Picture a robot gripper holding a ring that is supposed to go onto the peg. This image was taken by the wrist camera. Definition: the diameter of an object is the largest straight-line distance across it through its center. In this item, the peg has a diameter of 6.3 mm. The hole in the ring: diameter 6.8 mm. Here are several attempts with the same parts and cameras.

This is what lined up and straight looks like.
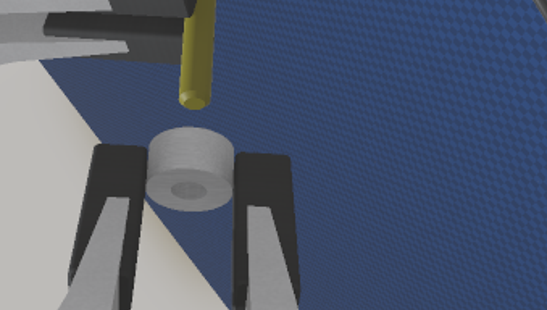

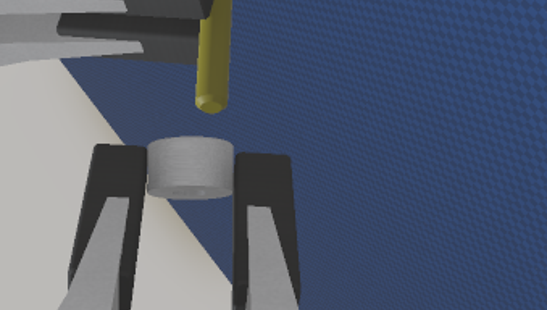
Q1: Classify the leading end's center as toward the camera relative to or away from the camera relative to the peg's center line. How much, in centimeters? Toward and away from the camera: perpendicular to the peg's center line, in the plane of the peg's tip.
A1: Toward, 0.13 cm
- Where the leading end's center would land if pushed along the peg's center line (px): (192, 103)

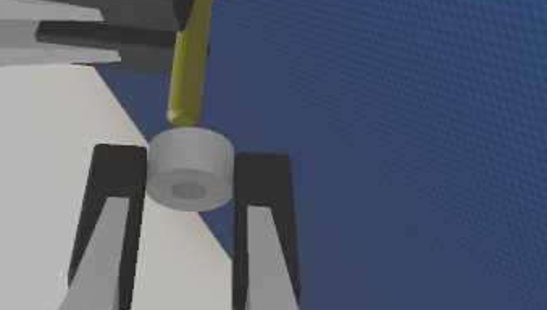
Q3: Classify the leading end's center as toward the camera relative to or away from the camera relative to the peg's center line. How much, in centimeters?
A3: Away, 0.12 cm
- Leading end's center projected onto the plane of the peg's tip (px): (194, 126)

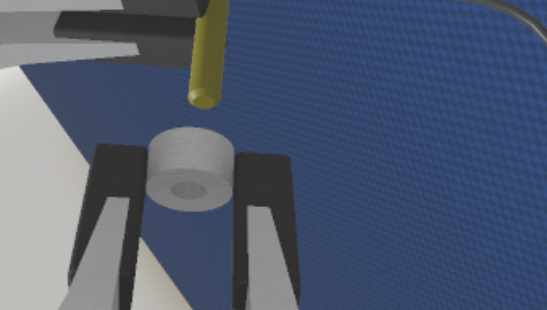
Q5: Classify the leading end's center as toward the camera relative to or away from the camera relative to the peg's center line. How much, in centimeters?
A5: Away, 0.33 cm
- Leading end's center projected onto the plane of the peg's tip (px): (195, 112)

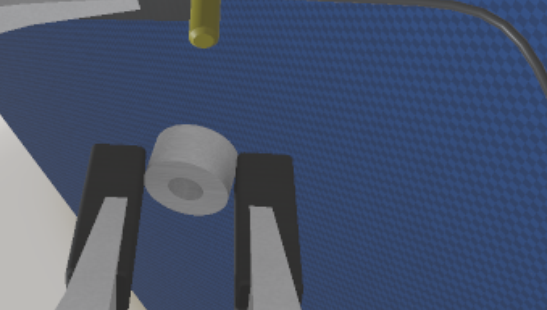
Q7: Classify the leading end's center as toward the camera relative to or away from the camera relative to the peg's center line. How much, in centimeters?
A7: 0.00 cm
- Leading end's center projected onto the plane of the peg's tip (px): (203, 41)

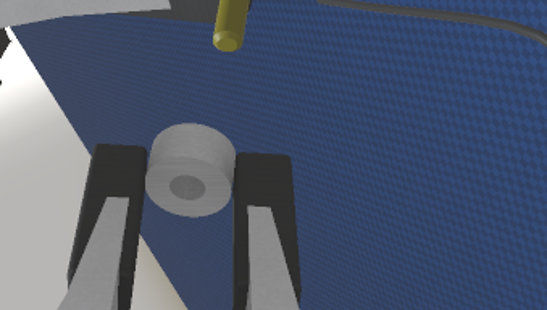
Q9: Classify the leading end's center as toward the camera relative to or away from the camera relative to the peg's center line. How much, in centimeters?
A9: Toward, 0.08 cm
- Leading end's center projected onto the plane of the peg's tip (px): (214, 40)

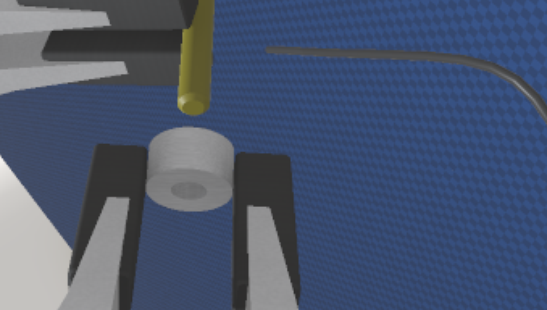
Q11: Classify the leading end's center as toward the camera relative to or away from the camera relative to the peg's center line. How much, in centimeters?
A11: Away, 0.33 cm
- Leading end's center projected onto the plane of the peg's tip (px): (193, 119)

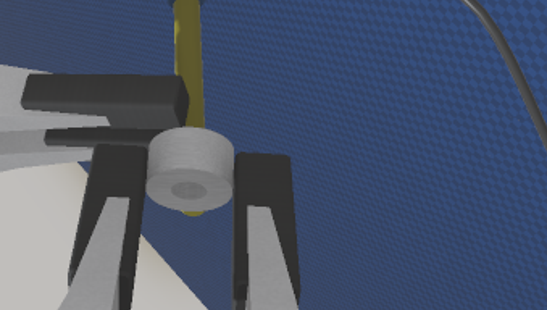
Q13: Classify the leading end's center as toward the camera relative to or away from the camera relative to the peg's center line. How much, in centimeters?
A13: Toward, 2.75 cm
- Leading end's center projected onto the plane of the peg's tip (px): (191, 145)
